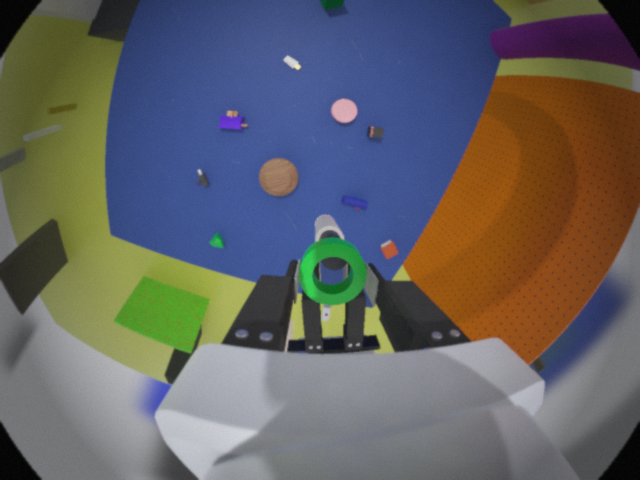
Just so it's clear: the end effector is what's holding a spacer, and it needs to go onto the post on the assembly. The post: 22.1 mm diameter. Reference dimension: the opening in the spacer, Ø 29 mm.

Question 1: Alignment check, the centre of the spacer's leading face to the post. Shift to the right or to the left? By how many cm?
0.41 cm right
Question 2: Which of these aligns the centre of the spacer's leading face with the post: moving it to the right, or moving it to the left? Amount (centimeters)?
0.41 cm right
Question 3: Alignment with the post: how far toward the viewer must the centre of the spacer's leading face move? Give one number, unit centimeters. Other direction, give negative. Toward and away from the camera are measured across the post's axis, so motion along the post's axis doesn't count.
0.67
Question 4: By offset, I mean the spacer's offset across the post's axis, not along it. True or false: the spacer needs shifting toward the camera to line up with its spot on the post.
True
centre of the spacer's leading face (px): [331, 267]
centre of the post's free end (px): [334, 256]
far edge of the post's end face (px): [337, 270]
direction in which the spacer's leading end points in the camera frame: [0.01, -0.26, 0.97]
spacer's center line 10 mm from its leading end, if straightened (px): [332, 272]
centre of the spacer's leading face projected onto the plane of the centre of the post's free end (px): [331, 266]
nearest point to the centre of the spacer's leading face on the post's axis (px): [335, 258]
